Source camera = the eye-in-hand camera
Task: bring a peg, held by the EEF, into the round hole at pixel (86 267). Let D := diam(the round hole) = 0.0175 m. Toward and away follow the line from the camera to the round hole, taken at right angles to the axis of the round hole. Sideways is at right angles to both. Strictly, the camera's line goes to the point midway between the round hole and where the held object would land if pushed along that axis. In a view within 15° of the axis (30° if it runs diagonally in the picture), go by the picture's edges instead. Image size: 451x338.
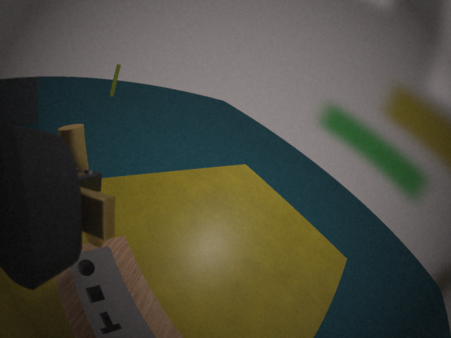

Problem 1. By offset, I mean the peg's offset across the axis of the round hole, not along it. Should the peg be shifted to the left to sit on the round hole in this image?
Yes
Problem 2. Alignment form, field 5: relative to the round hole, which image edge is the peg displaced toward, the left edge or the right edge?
Right edge
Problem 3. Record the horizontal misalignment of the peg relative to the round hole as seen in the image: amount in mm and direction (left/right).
19.5 mm right
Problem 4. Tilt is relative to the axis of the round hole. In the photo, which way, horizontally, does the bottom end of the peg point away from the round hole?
Right
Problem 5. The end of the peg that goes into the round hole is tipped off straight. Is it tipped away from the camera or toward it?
toward
